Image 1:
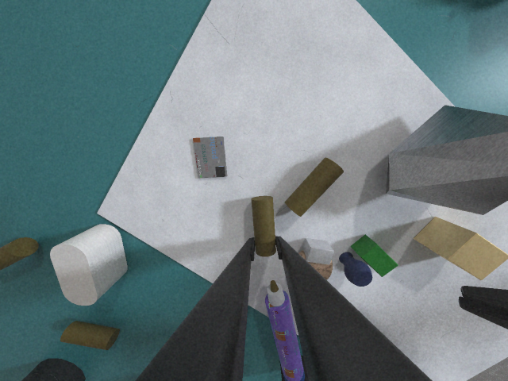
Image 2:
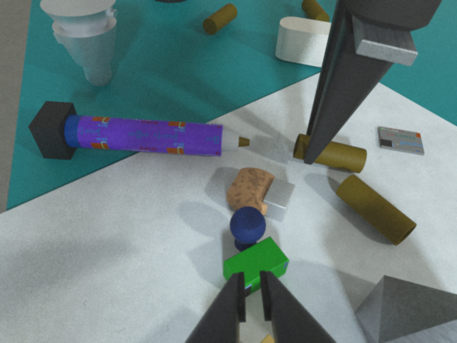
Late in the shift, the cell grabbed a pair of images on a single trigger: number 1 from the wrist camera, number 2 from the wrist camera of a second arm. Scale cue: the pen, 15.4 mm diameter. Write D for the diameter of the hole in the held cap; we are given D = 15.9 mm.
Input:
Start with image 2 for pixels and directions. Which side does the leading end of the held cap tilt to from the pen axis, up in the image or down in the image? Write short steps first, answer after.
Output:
Leading end at [296, 145]
30 mm back along its center line: [338, 155]
If it were straight, that would be at [338, 148]
The difference has a component of 7.2 px down in the image
At about 1.43 px/mm, that's 7.2 / 1.43 = 5.0 mm
Its back end leans asin(5.0 / 30) = 10° that way, so its leading end points up in the image
=> Up
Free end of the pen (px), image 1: [272, 282]
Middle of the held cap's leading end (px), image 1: [265, 251]
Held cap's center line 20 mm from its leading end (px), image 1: [264, 229]
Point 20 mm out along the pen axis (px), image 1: [268, 263]
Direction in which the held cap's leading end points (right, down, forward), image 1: [0.08, 0.98, 0.16]
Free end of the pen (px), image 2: [249, 142]
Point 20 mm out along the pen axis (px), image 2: [277, 144]
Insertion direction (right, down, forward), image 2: [-1.00, -0.07, 0.02]
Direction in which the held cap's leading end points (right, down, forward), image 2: [-0.97, -0.24, 0.03]
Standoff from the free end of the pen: 33.1 mm
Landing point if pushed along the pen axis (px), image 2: [249, 142]
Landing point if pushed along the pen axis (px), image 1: [272, 282]
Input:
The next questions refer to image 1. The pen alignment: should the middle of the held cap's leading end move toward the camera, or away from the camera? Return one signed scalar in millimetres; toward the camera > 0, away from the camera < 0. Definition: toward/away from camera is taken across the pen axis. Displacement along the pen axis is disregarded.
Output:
0.0
